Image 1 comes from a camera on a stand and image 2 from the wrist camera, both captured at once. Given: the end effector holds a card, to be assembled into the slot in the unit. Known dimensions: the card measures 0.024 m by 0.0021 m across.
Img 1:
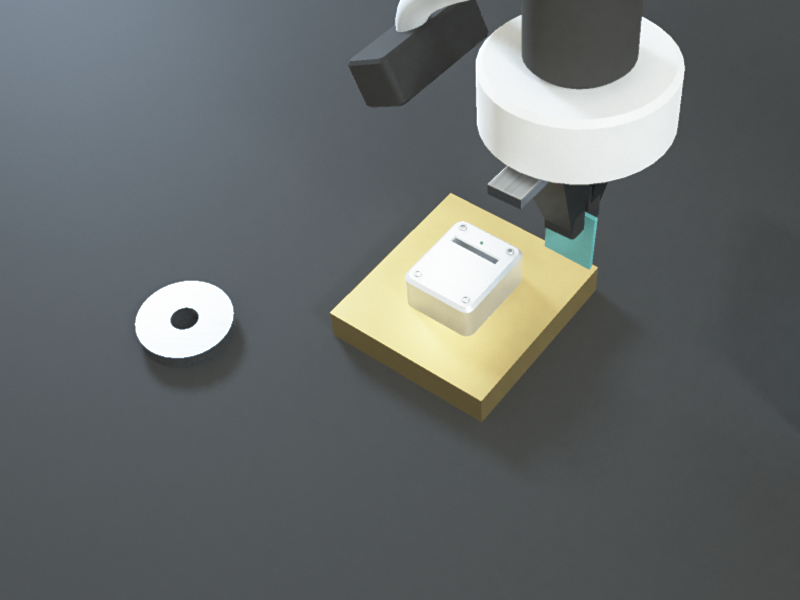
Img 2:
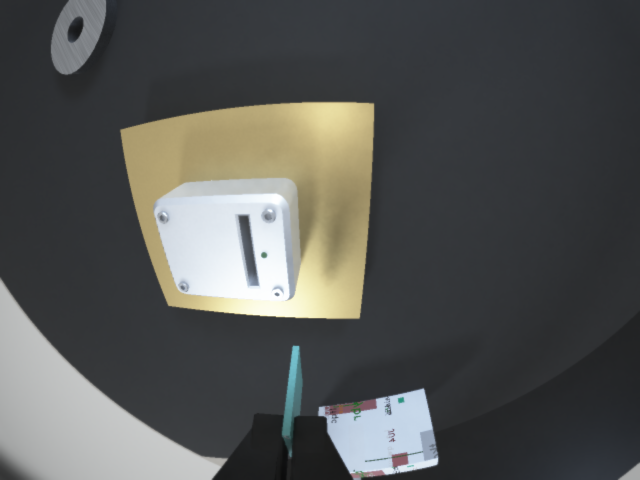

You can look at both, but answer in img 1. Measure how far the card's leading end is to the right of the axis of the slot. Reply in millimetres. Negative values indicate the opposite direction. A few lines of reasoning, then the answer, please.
Leading end at [567, 256], slot at [475, 249]
Gap along the axis ≈ 9.0 mm
Pushed straight in, it lands at [567, 270]
Its miss has a component of 92.2 px to the right
Scale that way ≈ 2.18 px/mm
Offset = 92.2 / 2.18 = 42.3 mm
=> 42.3

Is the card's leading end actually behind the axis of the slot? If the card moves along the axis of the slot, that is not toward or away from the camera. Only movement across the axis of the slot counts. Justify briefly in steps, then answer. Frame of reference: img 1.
Img 1: leading end at [567, 256], slot at [475, 249]
Img 2: leading end at [298, 365], slot at [248, 254]
Let g be the gap along the axis, d the offset away from img 1's camera, and s the offset to the right in img 1
s ≈ 42.2 mm
In img 1 it looks -4.2 mm out along the axis: 0.67 g + 0.74 d - 0.04 s = -4.2
In img 2 it looks 27.9 mm out along the axis: 0.58 g - 0.74 d + 0.34 s = 27.9
Solving: g = 8.8 mm, d = -11.4 mm
=> No

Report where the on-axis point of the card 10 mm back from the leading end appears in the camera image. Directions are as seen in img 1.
[569, 241]

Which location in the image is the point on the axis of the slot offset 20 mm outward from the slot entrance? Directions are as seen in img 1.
[474, 220]

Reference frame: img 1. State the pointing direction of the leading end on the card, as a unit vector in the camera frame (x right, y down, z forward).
[0.03, 0.65, 0.76]

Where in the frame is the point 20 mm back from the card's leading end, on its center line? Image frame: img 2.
[293, 414]

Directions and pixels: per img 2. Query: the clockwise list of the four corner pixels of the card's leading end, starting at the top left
[292, 345], [299, 345], [302, 381], [297, 381]

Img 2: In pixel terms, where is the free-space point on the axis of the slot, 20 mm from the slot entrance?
[226, 296]

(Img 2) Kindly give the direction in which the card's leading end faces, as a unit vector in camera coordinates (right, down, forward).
[0.03, -0.48, 0.88]

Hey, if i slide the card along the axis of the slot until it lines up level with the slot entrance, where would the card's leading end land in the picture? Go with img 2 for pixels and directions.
[300, 346]
